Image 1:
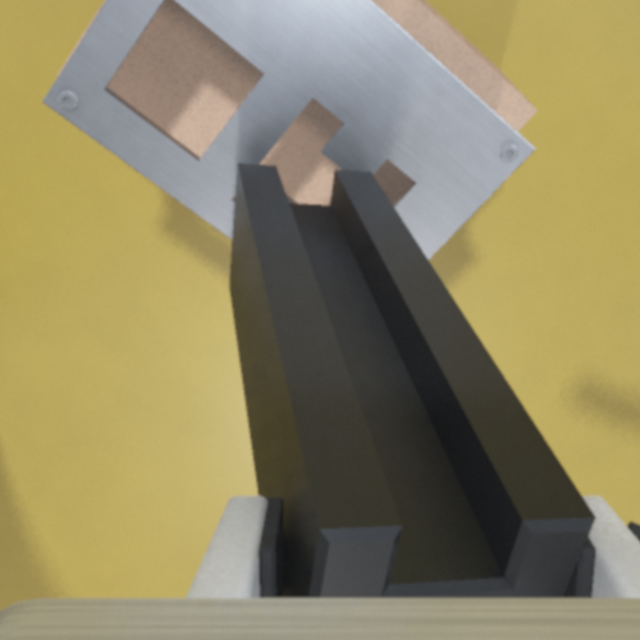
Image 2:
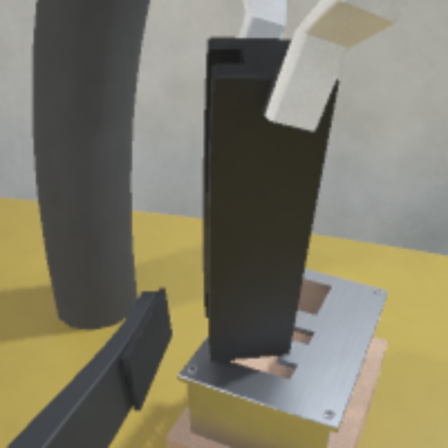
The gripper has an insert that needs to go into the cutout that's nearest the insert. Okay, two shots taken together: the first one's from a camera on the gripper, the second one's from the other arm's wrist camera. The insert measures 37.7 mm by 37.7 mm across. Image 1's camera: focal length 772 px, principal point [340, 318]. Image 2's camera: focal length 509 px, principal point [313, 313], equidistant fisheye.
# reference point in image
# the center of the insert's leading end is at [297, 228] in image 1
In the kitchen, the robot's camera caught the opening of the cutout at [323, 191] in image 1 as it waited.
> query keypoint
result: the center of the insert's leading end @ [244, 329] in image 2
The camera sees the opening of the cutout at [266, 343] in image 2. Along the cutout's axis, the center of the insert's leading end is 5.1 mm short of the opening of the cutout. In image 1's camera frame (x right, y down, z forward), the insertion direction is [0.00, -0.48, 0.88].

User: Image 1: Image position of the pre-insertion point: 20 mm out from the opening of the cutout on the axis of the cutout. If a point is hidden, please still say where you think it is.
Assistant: [321, 216]
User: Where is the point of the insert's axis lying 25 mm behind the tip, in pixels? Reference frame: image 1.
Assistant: [311, 266]
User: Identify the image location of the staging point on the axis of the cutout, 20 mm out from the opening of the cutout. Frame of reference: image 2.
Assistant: [269, 311]
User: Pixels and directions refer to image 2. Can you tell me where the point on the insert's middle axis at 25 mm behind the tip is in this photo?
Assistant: [247, 295]
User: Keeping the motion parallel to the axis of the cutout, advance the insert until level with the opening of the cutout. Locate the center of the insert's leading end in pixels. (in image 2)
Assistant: [244, 337]
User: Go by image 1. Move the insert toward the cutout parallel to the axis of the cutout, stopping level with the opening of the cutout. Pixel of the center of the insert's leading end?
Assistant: [298, 222]
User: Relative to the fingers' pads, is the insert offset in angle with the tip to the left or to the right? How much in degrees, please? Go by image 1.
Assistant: 10.8 deg left
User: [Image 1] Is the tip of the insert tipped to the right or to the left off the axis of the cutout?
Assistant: left
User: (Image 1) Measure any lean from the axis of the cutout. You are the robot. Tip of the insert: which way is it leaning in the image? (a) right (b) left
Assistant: b
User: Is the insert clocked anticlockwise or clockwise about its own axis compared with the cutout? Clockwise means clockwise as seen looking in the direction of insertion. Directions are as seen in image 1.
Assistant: anticlockwise
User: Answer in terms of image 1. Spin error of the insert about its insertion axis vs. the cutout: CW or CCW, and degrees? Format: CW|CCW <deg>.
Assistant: CCW 32.1
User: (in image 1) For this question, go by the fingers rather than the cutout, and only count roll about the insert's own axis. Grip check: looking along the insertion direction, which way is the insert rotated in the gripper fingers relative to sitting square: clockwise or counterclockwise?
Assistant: Clockwise
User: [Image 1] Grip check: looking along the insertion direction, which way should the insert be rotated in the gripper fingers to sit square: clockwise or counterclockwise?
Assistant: Counterclockwise
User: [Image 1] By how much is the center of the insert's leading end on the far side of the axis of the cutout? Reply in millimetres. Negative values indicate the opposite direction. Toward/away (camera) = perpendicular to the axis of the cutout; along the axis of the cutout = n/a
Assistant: 10.3
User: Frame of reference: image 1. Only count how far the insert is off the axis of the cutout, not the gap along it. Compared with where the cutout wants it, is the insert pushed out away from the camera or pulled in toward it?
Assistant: Pushed out
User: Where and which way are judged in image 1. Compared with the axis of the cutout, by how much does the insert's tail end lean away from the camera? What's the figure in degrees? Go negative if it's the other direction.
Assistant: 0.9
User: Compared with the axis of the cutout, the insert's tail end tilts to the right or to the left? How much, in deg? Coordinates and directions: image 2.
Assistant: 1.4 deg right
